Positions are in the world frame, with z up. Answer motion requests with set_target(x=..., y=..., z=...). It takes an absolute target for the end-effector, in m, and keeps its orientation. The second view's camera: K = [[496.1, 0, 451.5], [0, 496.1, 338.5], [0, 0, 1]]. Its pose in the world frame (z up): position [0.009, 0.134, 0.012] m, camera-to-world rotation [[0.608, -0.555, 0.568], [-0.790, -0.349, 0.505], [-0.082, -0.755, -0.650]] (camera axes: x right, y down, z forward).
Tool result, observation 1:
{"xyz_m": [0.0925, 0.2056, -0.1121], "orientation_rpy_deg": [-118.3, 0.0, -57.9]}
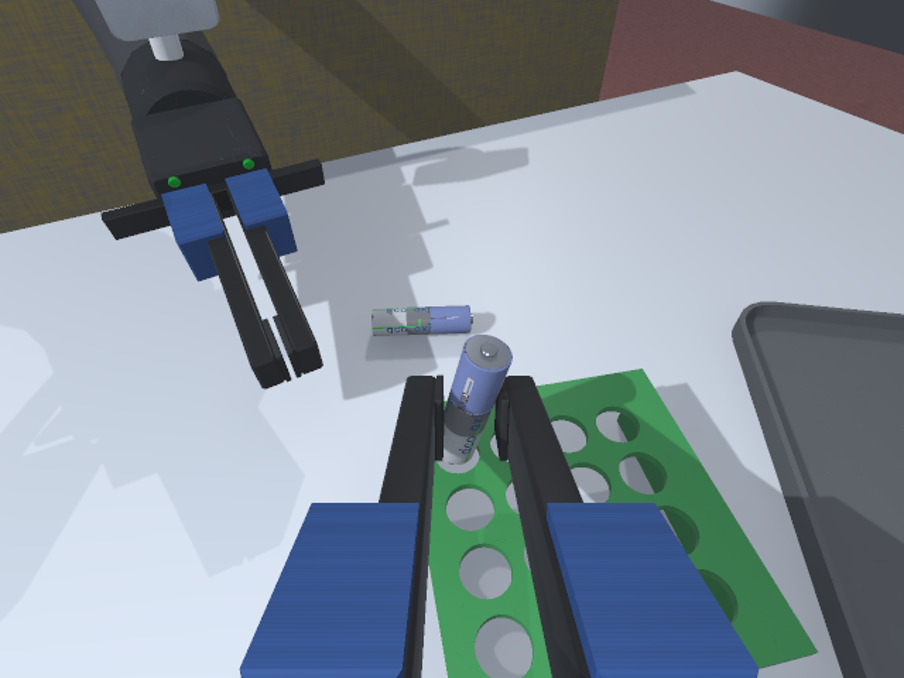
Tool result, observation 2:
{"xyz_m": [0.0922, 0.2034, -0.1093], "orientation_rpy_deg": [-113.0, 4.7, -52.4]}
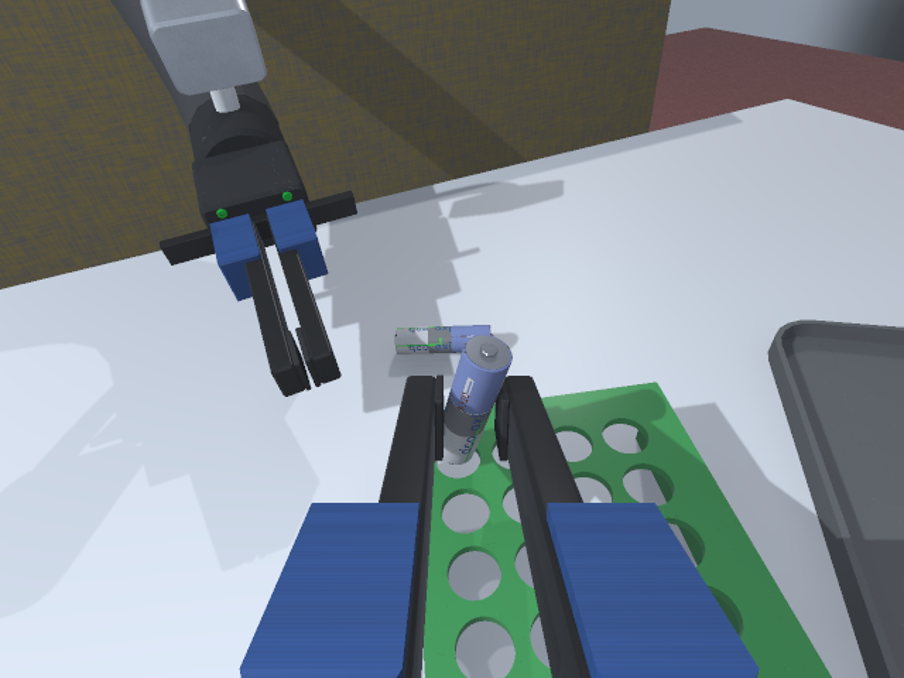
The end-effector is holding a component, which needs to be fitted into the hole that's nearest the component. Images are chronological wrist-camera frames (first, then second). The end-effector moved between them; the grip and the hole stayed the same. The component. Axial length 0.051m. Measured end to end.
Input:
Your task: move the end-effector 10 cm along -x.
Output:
set_target(x=-0.0078, y=0.2034, z=-0.1093)

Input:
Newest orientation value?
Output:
[-113.0, 4.7, -52.4]
